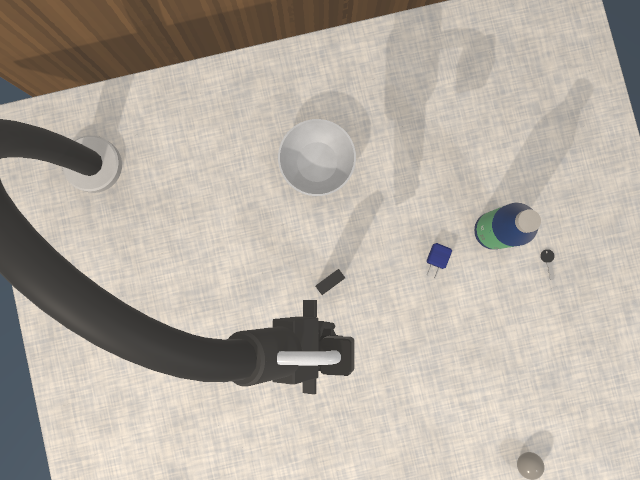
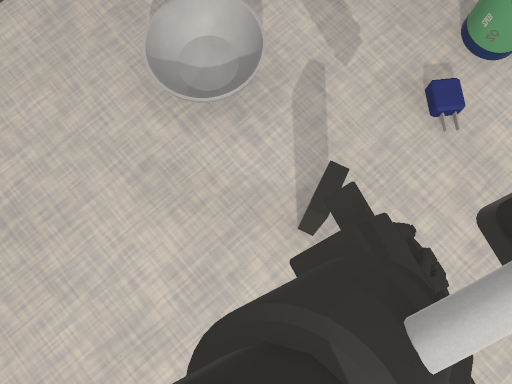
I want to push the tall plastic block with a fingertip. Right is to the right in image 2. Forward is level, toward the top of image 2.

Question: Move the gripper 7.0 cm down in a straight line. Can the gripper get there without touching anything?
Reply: Yes.
